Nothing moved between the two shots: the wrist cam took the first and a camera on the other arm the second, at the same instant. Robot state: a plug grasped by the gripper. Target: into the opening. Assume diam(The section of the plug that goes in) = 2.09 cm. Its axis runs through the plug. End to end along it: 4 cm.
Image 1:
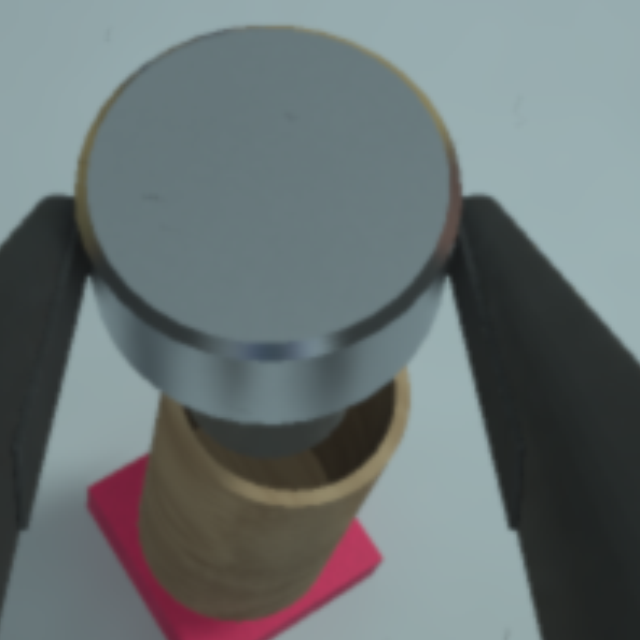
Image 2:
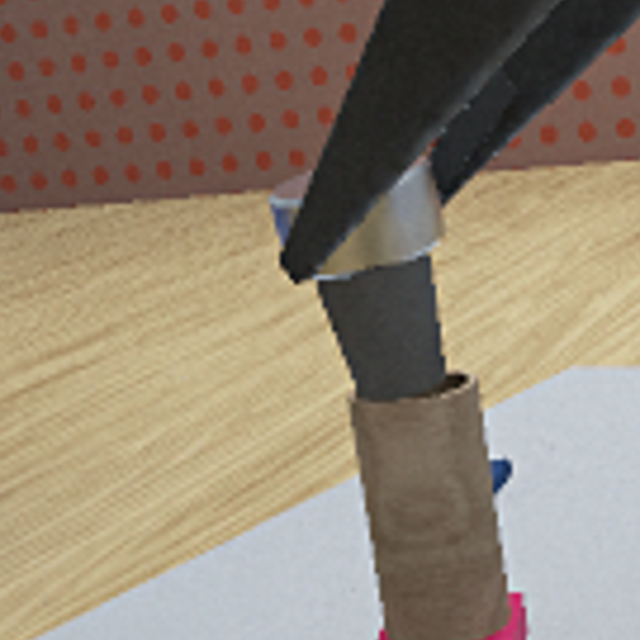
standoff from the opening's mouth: 0.12 cm
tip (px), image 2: x=402, y=383
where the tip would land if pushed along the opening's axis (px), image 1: x=266, y=381

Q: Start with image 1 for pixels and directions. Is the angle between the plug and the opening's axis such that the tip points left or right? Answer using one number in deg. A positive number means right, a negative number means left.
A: 7
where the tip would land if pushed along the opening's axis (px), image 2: x=403, y=389
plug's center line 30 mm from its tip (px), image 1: x=268, y=235
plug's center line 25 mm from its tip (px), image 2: x=368, y=254
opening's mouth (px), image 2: x=412, y=386
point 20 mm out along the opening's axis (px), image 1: x=320, y=302
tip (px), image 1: x=268, y=377
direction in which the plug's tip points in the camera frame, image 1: [0.00, 0.50, 0.87]
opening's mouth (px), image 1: x=288, y=385

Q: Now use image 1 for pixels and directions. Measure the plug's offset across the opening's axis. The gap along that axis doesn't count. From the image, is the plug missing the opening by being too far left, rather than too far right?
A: Yes

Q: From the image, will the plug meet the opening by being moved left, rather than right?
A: No
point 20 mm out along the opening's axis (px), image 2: x=395, y=280

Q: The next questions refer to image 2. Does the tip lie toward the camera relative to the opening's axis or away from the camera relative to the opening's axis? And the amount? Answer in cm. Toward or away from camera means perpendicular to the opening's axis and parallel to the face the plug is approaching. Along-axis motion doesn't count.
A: toward, 0.14 cm

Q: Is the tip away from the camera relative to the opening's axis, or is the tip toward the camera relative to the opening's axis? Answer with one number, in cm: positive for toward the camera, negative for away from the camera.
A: 0.14
